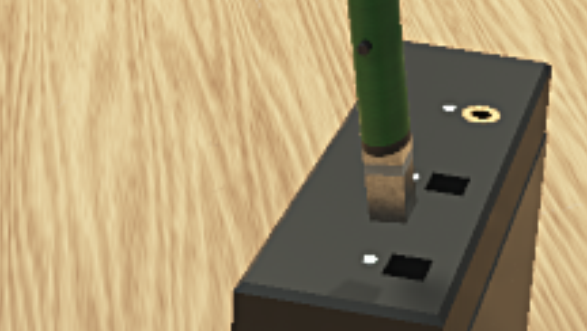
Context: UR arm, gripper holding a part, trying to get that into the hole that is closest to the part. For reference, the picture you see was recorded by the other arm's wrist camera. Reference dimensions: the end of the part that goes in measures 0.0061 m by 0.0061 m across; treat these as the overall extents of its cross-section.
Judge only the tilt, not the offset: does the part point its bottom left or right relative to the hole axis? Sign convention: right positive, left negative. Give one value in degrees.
+8

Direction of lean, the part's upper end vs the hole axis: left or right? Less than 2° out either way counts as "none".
Left

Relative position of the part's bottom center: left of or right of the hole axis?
Left

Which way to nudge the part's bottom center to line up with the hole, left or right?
Right

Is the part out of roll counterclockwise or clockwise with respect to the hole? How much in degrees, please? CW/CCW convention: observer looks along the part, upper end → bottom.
Hard to tell from this view: somewhere between 25° clockwise and 8° counterclockwise. A closer look or another angle would help.

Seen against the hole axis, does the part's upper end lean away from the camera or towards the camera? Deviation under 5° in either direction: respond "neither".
neither

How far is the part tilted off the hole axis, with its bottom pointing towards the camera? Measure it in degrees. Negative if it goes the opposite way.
-1

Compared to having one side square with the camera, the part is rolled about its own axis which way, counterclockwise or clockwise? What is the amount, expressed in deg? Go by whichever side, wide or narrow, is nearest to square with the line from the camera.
Hard to tell from this view: somewhere between 26° clockwise and 7° counterclockwise. A closer look or another angle would help.
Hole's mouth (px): (407, 267)
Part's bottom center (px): (393, 213)
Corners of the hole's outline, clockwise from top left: (391, 253), (433, 260), (423, 281), (381, 274)
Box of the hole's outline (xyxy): [381, 253, 433, 281]
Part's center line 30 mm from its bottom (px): (377, 41)
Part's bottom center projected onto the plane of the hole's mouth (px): (390, 264)
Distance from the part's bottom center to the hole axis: 2.8 mm
